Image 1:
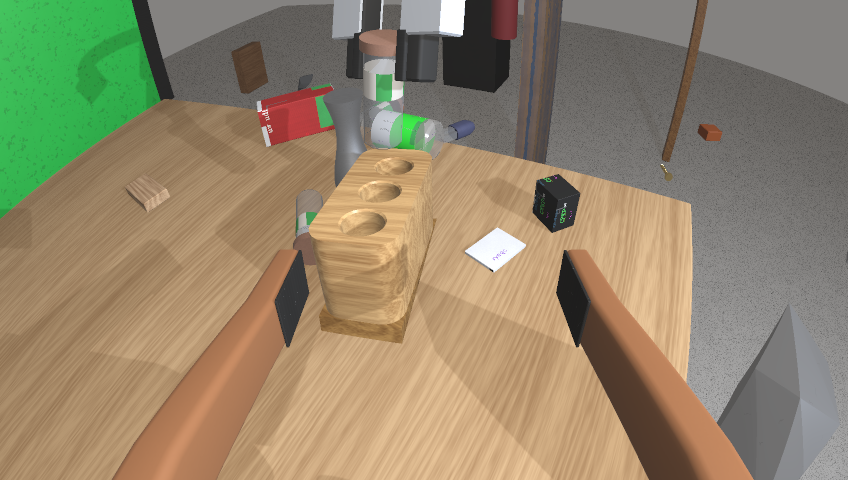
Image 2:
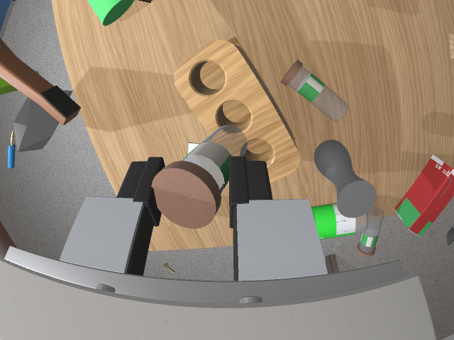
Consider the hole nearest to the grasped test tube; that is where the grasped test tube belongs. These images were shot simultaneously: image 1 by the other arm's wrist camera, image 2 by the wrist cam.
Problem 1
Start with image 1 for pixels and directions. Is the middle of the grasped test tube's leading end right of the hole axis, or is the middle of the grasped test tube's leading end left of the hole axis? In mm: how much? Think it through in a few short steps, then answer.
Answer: Leading end at (382, 140), hole at (379, 190)
Gap along the axis ≈ 27.3 mm
Pushed straight in, it lands at (386, 186)
Its miss has a component of 7.1 px right
Scale that way ≈ 1.86 px/mm
Offset = 7.1 / 1.86 = 3.8 mm
Answer: Right, 3.8 mm
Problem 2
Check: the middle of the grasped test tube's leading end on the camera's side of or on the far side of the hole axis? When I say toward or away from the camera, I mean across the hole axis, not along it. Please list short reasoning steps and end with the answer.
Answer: Image 1: leading end at (382, 140), hole at (379, 190)
Image 2: leading end at (229, 142), hole at (234, 117)
Let g be the gap along the axis, d the offset away from image 1's camera, and s the offset to the right in image 1
s ≈ 3.8 mm
In image 1 it looks 25.6 mm out along the axis: 0.87 g + 0.5 d = 25.6
In image 2 it looks 2.3 mm across the axis (right is positive): 0.94 d - 0.34 s = 2.3
Solving: g = 27.2 mm, d = 3.8 mm
Answer: Far side
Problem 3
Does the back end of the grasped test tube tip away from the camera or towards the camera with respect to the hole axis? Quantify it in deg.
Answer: Towards, 9°
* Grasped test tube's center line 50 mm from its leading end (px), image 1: (384, 47)
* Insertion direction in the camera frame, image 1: [0.01, 0.80, 0.59]
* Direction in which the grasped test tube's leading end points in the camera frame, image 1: [-0.08, 0.71, 0.70]
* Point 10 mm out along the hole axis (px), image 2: (232, 122)
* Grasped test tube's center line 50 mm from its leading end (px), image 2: (188, 191)
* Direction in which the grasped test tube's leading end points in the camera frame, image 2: [0.28, -0.44, 0.85]
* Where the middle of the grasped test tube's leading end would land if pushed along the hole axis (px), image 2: (234, 125)
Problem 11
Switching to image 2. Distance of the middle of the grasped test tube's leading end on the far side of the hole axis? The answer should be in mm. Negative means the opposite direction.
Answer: 4.9
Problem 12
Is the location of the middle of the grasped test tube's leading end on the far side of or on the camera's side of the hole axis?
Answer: Far side
